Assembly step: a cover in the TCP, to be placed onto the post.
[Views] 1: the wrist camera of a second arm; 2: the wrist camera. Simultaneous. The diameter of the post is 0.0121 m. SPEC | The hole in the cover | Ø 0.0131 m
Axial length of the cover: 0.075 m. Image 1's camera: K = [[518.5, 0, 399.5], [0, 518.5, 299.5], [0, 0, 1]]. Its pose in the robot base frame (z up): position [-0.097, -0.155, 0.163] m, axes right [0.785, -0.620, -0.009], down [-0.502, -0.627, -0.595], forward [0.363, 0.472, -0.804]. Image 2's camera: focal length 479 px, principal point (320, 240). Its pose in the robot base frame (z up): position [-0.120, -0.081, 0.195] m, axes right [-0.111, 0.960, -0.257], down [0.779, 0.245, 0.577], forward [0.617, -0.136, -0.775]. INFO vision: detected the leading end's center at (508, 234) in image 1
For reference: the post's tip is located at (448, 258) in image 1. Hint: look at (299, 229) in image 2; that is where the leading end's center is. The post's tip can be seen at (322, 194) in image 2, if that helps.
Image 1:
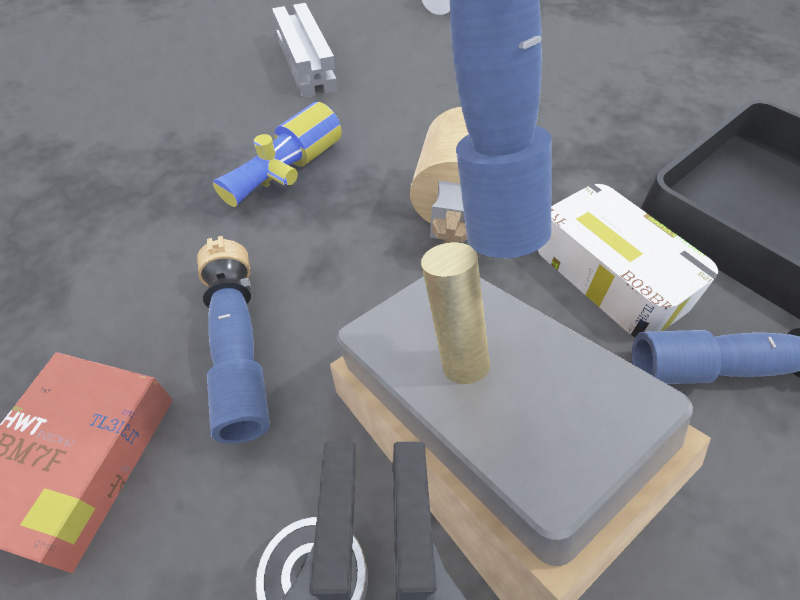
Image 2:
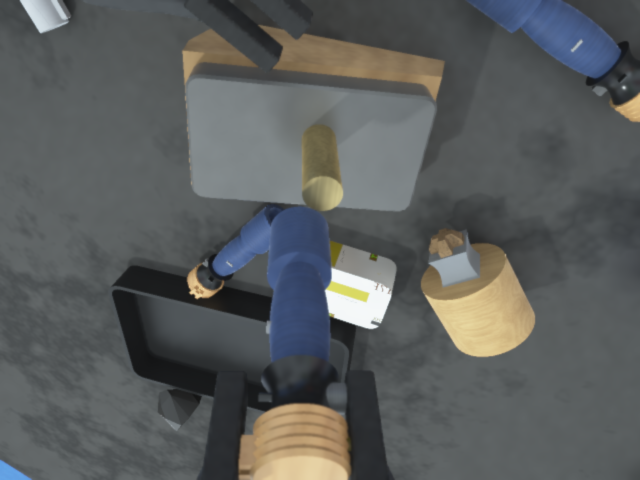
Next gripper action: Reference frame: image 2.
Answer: Move the cover 7.3 mm right and 11.6 mm closer to the camera. Then guide it straight on.
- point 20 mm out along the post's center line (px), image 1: (435, 175)
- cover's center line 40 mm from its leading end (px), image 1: (495, 34)
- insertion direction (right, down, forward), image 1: [0.19, 0.75, 0.63]
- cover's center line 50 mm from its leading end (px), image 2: (300, 365)
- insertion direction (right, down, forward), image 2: [-0.03, -0.62, 0.78]
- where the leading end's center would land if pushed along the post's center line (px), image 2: (299, 226)
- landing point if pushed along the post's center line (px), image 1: (509, 241)
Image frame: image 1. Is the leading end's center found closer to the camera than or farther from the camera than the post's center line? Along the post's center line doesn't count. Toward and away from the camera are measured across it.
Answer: farther
